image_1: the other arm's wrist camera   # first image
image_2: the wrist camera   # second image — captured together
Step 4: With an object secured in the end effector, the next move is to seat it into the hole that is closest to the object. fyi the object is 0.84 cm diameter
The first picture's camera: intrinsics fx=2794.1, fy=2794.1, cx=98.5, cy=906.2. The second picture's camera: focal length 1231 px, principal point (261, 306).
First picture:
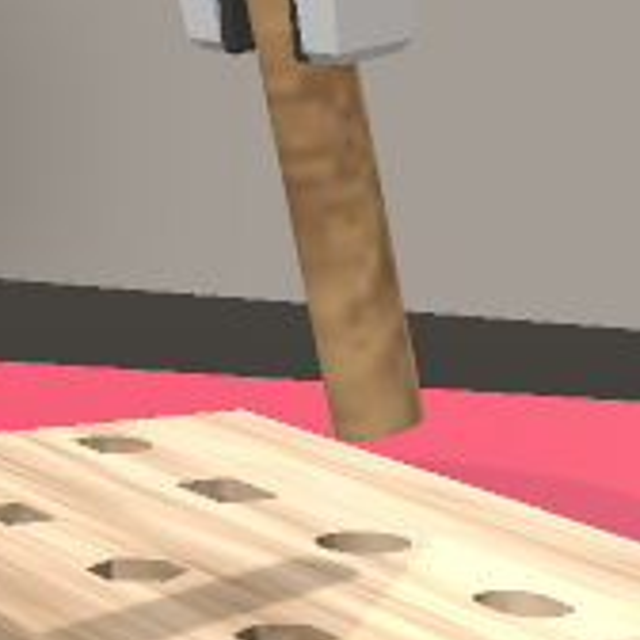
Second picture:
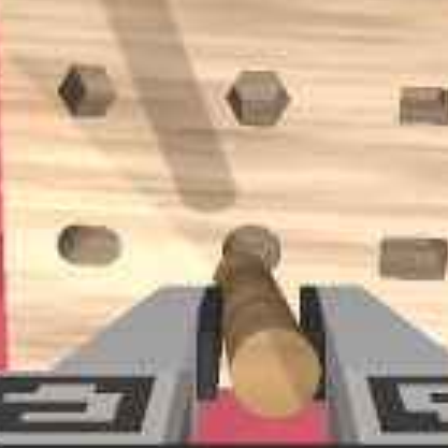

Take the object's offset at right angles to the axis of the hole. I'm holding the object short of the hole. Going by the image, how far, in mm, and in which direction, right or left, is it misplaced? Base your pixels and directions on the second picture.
1.3 mm, left
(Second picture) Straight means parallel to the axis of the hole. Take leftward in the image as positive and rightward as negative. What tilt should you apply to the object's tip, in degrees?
-3.1°
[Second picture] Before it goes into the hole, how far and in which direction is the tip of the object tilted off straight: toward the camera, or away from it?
13.8° away from the camera
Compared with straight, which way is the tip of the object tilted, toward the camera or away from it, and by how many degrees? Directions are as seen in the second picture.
Away from the camera, 13.8°
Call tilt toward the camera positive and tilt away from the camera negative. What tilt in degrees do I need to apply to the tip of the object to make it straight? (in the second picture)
+13.8°
